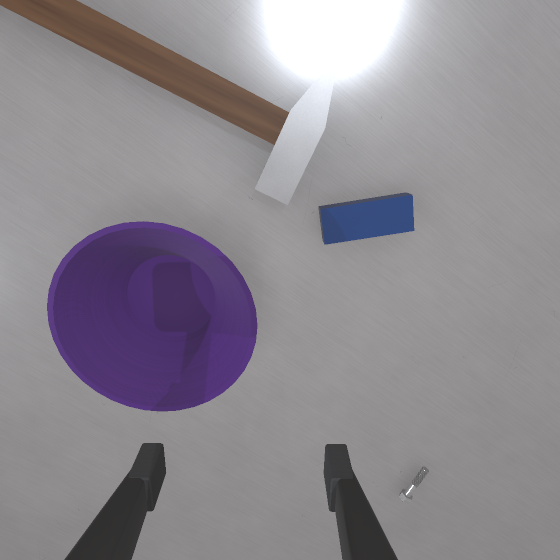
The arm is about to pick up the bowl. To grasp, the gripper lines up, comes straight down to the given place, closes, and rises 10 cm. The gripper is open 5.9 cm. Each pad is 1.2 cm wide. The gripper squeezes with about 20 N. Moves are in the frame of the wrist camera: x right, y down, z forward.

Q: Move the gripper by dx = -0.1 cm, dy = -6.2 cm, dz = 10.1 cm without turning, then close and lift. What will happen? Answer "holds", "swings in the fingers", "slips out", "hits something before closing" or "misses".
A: swings in the fingers

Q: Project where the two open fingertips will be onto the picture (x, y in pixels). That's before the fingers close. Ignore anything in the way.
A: [209, 285] and [304, 286]

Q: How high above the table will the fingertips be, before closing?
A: 3.0 cm

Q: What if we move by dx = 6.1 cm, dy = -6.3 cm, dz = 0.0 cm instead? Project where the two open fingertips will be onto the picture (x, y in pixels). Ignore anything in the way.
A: [331, 287] and [489, 289]

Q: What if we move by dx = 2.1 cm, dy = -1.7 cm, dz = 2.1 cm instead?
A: [229, 395] and [368, 396]

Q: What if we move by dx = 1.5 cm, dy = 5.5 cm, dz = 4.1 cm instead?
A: [222, 535] and [346, 535]

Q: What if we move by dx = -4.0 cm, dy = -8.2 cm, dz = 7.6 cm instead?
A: [132, 251] and [237, 252]

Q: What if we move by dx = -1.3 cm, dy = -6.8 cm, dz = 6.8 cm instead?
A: [177, 276] and [286, 277]

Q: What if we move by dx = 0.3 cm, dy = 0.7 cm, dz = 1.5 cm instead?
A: [182, 459] and [326, 460]

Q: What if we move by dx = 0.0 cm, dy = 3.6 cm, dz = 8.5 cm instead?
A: [207, 454] and [308, 454]
